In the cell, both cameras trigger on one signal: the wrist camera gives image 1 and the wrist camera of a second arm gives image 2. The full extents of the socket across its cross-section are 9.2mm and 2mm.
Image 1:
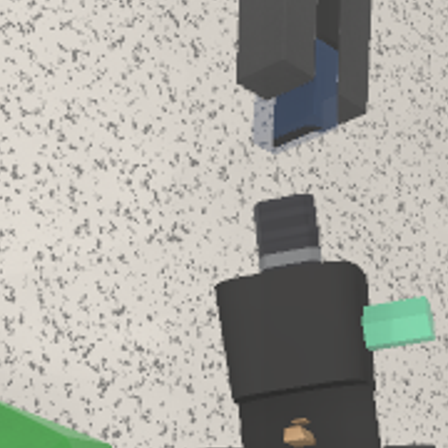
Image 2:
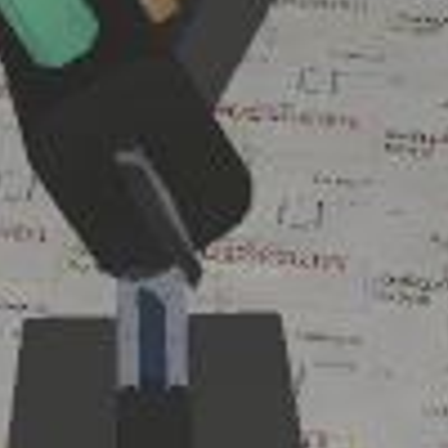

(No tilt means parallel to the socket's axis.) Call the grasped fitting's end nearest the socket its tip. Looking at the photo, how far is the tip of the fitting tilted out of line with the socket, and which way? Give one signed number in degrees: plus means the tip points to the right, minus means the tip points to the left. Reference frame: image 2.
13°
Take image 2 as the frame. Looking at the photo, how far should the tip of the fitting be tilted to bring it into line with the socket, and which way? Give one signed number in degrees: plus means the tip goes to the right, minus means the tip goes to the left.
-13°
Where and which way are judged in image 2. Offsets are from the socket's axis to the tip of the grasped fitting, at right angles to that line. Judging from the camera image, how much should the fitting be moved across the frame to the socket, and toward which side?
2.1 mm toward the left
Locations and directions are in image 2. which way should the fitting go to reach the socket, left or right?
left
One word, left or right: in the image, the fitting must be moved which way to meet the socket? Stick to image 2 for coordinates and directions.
left
